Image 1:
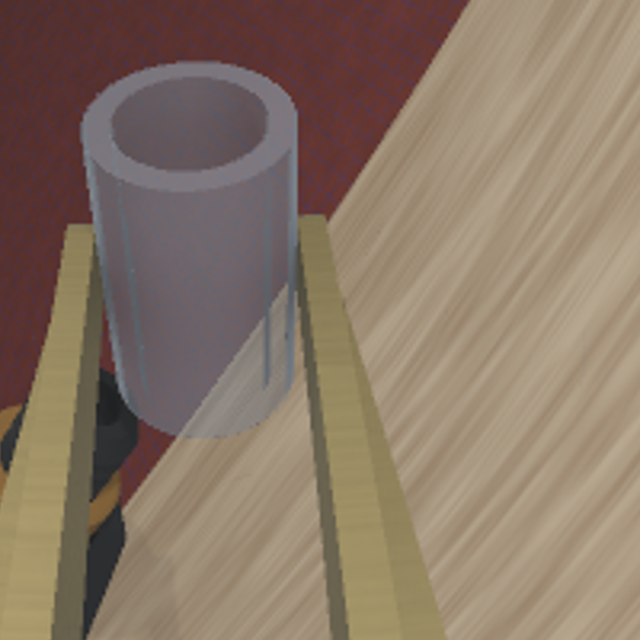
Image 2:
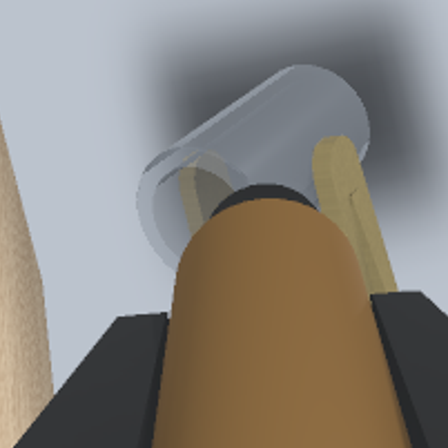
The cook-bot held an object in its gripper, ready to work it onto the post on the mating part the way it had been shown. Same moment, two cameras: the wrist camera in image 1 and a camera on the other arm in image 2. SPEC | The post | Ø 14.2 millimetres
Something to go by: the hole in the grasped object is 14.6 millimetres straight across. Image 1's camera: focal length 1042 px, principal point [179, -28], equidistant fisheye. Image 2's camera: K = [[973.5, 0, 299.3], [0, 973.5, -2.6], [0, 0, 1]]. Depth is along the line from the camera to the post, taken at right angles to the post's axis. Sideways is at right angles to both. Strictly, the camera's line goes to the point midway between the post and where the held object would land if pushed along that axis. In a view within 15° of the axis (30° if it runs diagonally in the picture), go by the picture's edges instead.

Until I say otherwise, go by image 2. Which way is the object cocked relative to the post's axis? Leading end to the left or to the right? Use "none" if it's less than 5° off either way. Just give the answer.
left
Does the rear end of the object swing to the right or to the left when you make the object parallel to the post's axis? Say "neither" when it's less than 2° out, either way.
left
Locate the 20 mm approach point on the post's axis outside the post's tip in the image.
[260, 173]
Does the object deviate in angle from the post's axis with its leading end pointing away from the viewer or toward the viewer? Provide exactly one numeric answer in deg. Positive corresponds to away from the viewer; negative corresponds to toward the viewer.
+6.9
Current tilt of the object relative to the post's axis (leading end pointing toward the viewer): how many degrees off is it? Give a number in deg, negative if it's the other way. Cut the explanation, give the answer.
-6.9
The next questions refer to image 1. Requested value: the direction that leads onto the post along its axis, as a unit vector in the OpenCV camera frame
[-0.44, 0.81, 0.40]
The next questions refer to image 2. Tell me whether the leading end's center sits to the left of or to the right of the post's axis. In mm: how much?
8.0 mm left
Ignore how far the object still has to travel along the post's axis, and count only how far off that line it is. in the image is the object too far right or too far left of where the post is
too far left
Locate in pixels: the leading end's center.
[199, 219]
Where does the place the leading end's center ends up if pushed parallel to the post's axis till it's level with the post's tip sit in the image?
[196, 256]
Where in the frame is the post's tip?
[264, 230]
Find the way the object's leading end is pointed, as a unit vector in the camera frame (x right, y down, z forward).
[-0.42, 0.24, -0.87]
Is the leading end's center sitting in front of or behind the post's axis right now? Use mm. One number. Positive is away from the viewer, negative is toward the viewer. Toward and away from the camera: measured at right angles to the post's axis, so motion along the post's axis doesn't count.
+3.2
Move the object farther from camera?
No
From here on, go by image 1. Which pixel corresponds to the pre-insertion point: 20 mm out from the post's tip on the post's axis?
[169, 293]
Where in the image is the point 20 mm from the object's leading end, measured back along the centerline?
[197, 243]
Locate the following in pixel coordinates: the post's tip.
[95, 401]
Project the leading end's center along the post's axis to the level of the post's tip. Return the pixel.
[162, 426]
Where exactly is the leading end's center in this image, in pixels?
[205, 370]
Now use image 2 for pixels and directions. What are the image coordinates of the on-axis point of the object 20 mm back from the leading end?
[269, 160]
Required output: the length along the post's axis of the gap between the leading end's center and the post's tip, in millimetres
11.4
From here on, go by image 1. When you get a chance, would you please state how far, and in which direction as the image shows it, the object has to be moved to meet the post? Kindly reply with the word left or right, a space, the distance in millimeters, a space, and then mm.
left 8.1 mm
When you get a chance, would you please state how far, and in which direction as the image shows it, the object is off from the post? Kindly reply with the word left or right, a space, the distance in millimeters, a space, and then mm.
right 8.1 mm
